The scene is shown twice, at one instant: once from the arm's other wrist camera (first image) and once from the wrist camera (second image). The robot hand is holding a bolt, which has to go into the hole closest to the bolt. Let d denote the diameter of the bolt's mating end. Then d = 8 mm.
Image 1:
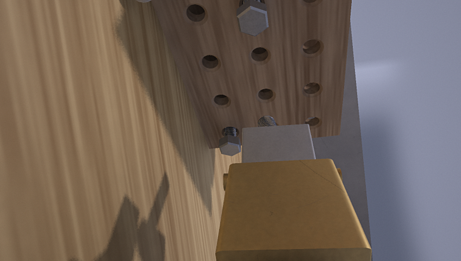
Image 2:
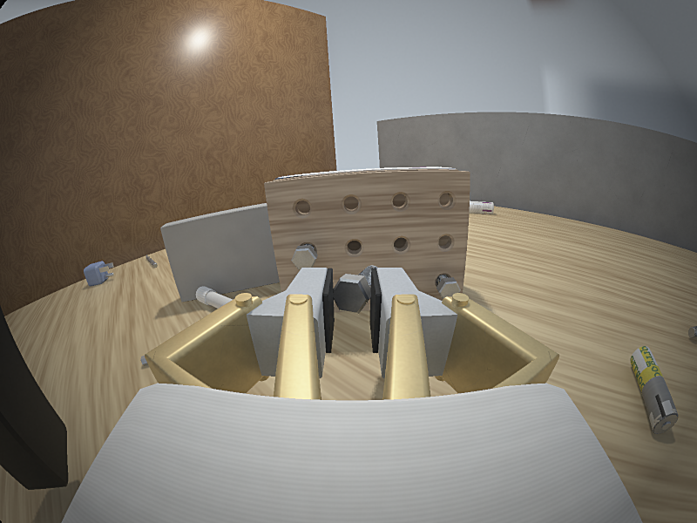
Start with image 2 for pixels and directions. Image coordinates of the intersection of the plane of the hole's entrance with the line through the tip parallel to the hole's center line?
(368, 246)

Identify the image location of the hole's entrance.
(354, 248)

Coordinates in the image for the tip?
(372, 273)

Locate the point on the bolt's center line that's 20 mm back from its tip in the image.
(359, 286)

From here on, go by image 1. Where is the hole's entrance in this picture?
(259, 56)

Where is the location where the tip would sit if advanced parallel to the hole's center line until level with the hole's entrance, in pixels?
(262, 68)

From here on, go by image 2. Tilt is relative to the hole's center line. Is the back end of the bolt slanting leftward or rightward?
It slants leftward.

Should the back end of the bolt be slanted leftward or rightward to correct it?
It should be slanted rightward.

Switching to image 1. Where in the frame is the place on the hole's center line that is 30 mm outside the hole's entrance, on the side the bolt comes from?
(262, 97)

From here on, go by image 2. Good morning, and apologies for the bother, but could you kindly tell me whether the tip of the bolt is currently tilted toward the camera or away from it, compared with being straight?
Away

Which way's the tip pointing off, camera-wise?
Away from the camera.

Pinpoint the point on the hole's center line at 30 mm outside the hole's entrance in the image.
(354, 267)

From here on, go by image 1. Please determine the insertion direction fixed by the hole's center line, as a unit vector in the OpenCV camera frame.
[0.02, -0.76, 0.65]

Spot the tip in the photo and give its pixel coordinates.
(266, 122)

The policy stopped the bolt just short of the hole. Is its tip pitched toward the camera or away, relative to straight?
Its tip is pitched away from the camera.

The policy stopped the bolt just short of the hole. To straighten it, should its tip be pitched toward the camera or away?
Its tip should be pitched toward the camera.
